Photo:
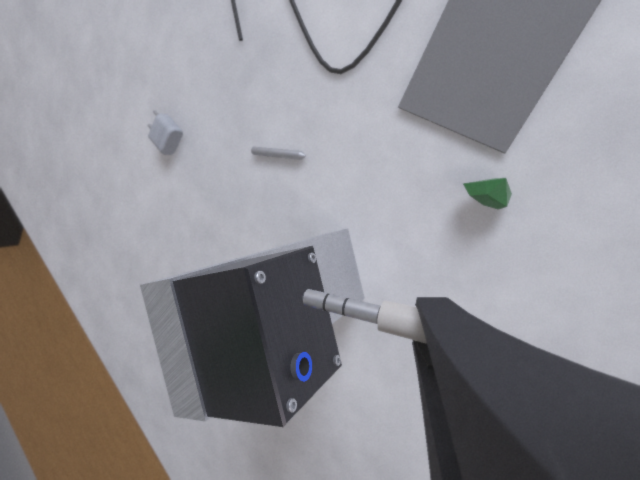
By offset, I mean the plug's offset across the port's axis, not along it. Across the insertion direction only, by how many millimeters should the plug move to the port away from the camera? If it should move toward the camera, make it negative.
+13 mm
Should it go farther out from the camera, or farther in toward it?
Farther out from the camera, 13 mm.
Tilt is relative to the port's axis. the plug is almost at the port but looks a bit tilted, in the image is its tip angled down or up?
its tip is angled up.
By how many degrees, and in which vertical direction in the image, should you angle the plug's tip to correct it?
17° down
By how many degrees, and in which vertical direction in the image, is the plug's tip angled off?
17° up
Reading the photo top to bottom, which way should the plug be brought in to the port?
Toward the bottom
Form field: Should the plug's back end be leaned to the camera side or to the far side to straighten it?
The back end should be leaned 10° to the camera side.
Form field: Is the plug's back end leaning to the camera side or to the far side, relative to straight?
The back end leans 10° to the far side.
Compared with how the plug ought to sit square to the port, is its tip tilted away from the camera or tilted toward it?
Toward it
